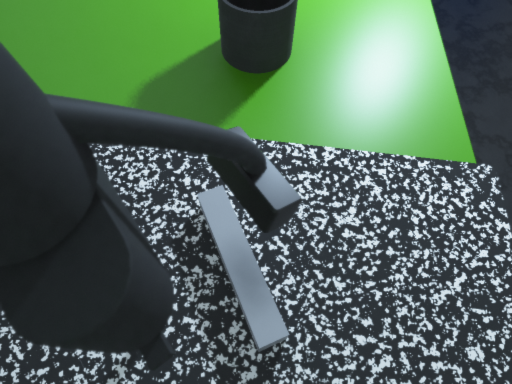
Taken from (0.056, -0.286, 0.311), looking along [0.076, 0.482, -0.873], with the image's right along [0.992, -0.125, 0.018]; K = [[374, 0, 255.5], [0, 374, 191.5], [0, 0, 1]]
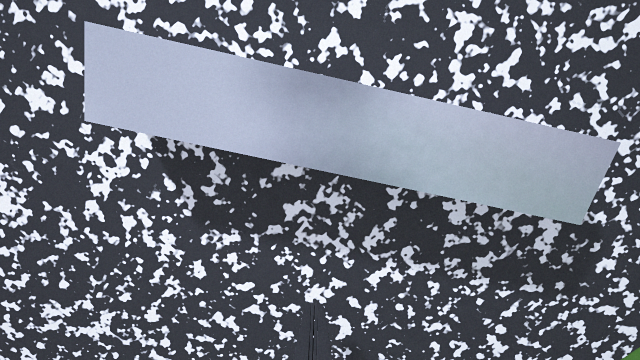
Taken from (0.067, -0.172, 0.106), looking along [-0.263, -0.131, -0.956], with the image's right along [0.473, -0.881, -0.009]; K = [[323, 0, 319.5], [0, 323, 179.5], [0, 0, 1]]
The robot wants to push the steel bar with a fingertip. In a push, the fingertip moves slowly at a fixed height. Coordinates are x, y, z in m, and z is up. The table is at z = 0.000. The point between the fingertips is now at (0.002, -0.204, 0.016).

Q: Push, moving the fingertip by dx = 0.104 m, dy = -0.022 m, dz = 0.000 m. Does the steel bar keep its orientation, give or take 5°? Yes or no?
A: No
